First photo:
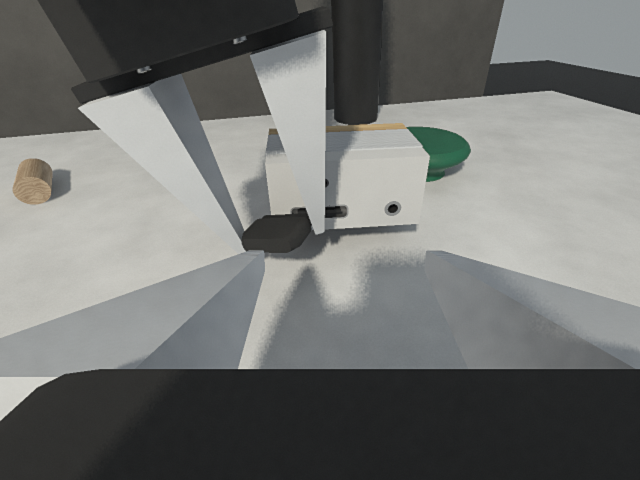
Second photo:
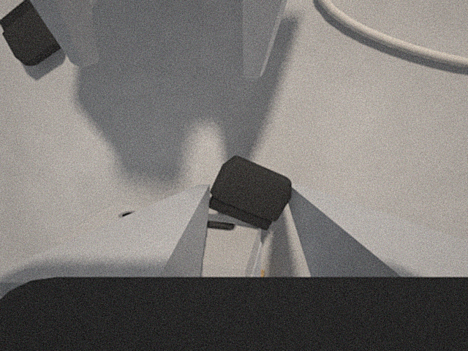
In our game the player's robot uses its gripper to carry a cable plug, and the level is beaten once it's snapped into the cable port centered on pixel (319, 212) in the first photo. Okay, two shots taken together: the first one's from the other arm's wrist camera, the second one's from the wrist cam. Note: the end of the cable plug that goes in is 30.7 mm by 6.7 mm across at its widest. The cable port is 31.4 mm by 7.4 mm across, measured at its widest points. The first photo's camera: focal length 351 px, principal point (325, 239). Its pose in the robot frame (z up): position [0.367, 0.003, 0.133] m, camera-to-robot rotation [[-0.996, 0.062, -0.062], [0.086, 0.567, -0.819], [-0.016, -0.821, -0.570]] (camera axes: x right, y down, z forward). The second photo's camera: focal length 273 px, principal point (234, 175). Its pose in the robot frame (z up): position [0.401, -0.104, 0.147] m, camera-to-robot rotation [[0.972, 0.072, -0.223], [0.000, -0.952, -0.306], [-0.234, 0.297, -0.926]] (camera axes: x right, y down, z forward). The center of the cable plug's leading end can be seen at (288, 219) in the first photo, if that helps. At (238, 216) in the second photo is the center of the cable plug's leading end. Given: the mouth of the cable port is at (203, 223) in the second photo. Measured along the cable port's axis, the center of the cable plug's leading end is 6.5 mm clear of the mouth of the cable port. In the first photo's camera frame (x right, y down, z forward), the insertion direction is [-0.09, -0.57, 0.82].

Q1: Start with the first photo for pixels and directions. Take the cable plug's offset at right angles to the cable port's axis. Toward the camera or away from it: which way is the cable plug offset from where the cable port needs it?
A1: Toward
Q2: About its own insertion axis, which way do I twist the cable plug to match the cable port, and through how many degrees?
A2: Clockwise, through 14 degrees.
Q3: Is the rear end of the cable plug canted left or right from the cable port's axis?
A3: left
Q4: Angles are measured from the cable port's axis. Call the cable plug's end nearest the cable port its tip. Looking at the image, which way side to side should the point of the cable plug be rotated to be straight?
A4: Left
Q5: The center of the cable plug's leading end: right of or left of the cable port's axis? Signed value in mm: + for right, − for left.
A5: -17.6
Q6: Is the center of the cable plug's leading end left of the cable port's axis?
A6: yes
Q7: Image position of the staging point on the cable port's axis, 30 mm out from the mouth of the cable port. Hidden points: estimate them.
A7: (323, 243)
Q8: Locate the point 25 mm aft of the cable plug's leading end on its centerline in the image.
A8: (266, 244)
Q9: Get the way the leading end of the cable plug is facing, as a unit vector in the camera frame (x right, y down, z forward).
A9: [0.34, -0.54, 0.77]
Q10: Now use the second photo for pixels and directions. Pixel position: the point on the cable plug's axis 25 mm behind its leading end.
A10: (262, 171)
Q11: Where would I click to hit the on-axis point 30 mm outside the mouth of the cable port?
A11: (201, 165)
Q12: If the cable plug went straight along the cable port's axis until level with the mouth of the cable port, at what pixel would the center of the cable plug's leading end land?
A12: (238, 228)
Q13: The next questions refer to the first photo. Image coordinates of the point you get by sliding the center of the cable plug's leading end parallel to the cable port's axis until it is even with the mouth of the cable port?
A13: (288, 213)
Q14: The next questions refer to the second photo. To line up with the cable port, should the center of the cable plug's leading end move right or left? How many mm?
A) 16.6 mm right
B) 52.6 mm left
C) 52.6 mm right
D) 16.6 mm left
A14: D
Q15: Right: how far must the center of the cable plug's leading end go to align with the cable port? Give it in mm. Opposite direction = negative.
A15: -16.6
